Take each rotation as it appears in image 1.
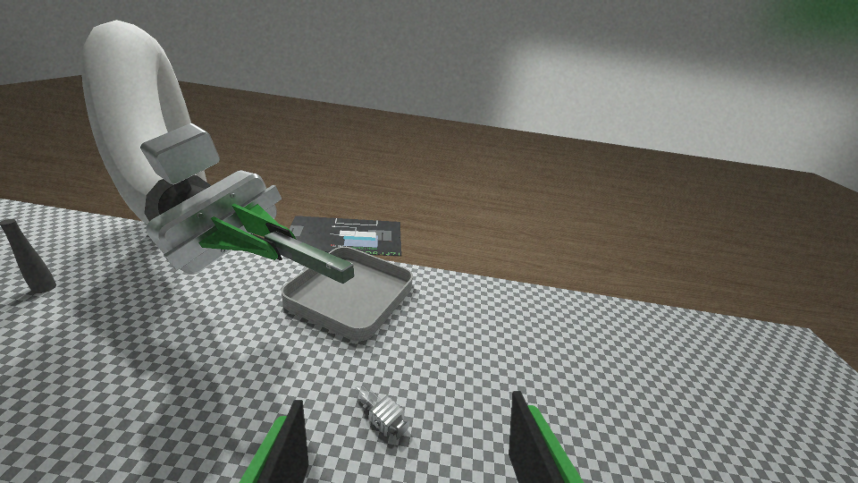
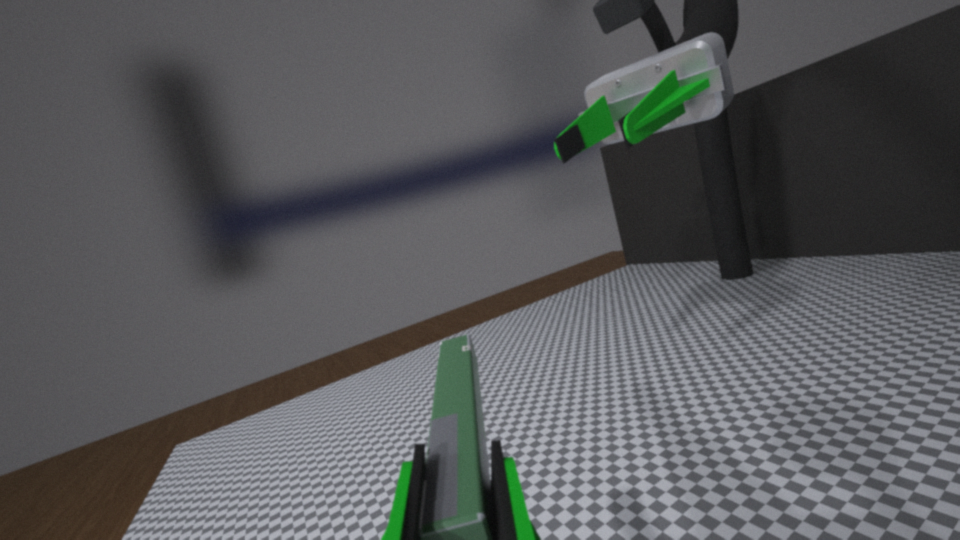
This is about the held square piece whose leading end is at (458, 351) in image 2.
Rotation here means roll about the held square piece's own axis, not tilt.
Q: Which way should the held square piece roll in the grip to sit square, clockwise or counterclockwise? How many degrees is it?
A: 15 degrees counterclockwise

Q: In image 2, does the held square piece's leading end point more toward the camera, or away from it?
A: Away

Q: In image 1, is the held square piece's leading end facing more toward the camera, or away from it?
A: Toward
